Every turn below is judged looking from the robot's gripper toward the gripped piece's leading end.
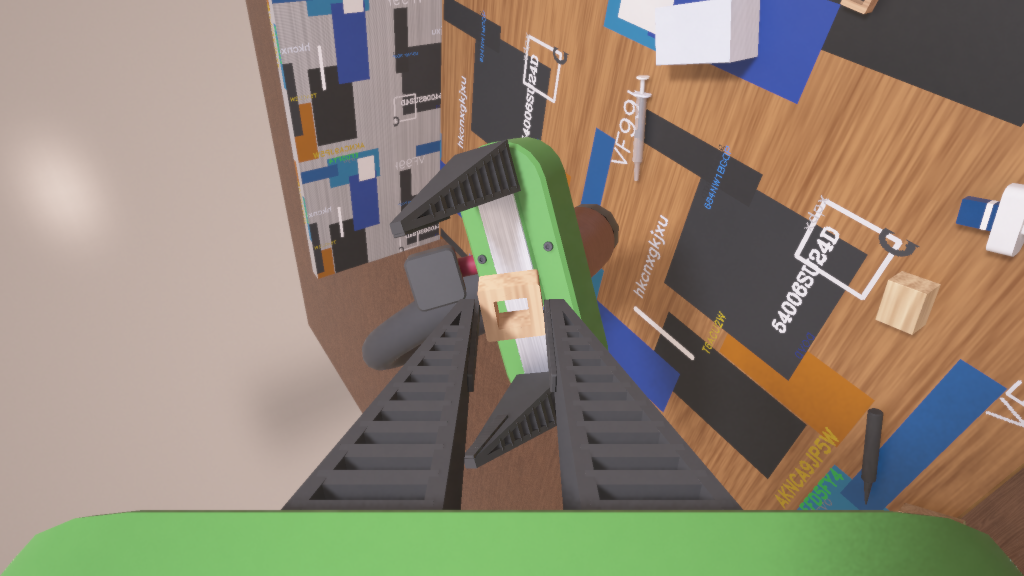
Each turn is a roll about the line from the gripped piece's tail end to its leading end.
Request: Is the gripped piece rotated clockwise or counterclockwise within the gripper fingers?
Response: counterclockwise
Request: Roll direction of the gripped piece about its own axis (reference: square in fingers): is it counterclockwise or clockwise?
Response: counterclockwise
